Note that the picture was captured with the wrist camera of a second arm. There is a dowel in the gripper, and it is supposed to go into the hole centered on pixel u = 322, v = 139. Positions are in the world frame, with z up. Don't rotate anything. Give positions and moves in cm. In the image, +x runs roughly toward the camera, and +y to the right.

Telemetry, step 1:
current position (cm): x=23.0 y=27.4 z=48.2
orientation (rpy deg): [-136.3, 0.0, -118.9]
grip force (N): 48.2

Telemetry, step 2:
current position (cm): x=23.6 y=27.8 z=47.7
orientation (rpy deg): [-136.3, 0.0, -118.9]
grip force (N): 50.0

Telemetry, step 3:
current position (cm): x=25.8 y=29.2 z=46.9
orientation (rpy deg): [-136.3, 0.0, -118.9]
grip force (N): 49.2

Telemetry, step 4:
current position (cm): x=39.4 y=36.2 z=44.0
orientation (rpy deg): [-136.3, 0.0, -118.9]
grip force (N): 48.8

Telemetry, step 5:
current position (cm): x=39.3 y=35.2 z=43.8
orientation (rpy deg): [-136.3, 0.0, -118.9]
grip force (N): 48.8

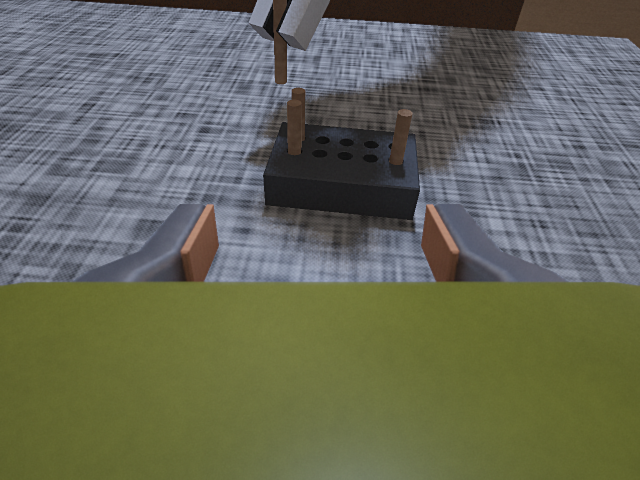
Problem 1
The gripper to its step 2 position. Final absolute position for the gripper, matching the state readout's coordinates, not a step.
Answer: x=23.6 y=27.8 z=47.7
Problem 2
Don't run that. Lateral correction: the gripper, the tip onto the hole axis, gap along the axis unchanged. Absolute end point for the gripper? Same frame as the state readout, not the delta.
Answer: x=41.9 y=37.4 z=43.8
